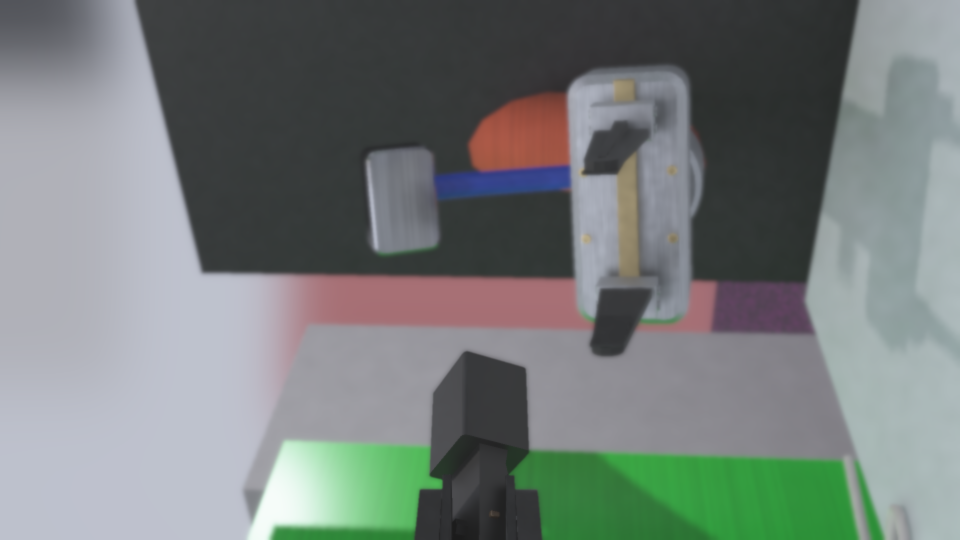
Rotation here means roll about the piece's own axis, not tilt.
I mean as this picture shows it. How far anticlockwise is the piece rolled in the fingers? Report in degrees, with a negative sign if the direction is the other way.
-25
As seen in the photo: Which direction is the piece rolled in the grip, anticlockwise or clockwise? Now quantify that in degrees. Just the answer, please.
Clockwise, 25°
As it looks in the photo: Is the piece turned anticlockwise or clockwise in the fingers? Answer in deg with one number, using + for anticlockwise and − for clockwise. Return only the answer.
-25
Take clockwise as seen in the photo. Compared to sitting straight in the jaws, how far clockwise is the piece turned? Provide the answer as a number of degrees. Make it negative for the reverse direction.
25
